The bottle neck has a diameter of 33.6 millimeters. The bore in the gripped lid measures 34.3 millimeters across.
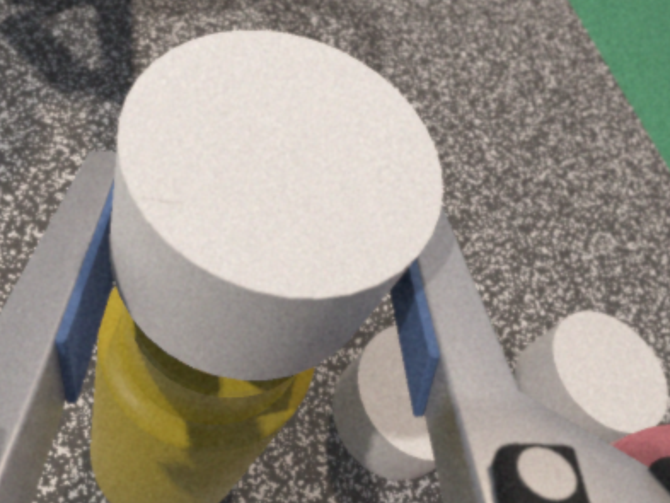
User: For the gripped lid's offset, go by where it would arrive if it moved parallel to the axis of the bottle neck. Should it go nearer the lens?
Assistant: No
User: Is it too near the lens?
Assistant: Yes
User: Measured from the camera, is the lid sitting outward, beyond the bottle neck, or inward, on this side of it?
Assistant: Inward
